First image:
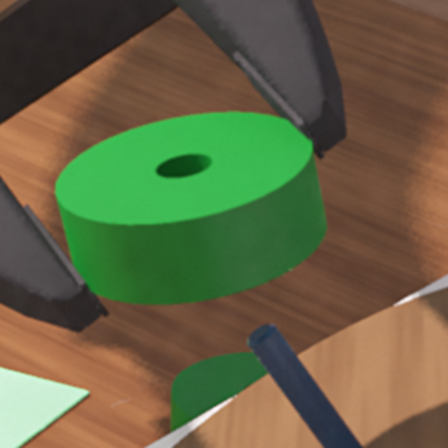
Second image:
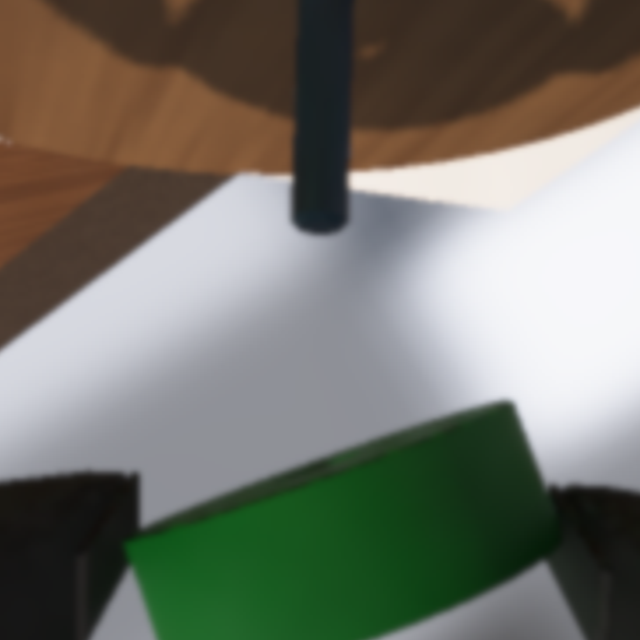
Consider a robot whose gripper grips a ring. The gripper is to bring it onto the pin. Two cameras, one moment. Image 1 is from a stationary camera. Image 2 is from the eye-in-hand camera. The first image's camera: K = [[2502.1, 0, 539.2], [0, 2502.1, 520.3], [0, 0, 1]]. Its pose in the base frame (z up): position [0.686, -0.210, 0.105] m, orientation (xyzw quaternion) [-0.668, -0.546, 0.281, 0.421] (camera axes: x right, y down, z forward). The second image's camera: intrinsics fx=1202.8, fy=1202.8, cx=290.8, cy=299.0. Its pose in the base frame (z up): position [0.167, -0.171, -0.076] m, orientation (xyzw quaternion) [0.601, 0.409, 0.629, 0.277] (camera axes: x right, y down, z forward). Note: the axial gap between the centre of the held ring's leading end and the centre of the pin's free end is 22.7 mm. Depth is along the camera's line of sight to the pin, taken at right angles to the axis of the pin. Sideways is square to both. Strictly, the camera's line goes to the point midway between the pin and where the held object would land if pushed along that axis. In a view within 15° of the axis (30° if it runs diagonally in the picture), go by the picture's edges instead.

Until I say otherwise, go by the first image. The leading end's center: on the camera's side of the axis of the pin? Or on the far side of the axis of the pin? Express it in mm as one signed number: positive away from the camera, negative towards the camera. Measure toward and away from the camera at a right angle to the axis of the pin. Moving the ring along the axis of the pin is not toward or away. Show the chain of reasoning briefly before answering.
The first image: leading end at (201,245), pin at (259,332)
The second image: leading end at (318,466), pin at (319,228)
Let g be the gap along the axis, d the offset away from the first image's camera, and s the offset to the right in the first image
s ≈ 0.8 mm
In the first image it looks 17.5 mm out along the axis: 0.94 g + 0.33 d = 17.5
In the second image it looks 25.1 mm out along the axis: 0.95 g - 0.32 d = 25.1
Solving: g = 22.6 mm, d = -11.3 mm
Answer: -11.3
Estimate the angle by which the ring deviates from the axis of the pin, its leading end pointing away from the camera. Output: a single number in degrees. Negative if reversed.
9
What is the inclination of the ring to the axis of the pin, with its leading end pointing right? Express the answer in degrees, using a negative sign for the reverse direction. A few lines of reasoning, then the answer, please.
Leading end at (201,245)
10 mm back along its center line: (189,192)
If it were straight, that would be at (167,198)
The difference has a component of 21.8 px right
At about 5.96 px/mm, that's 21.8 / 5.96 = 3.7 mm
Its rear end leans asin(3.7 / 10) = 22° that way, so its leading end points left
Answer: -22
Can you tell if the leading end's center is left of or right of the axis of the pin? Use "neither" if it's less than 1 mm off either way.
neither
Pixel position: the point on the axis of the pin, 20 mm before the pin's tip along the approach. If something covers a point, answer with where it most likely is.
(195,244)
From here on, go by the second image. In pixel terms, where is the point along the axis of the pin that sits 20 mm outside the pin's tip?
(313,424)
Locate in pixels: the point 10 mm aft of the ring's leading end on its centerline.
(350,557)
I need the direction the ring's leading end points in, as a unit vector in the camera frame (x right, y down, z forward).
[-0.34, -0.94, 0.09]
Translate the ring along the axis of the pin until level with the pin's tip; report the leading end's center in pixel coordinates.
(323,261)
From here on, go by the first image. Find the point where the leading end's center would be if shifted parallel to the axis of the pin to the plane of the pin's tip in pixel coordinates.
(275,347)
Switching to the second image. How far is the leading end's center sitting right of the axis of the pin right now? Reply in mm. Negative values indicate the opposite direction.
0.6
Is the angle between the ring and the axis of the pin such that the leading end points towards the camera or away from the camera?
Towards
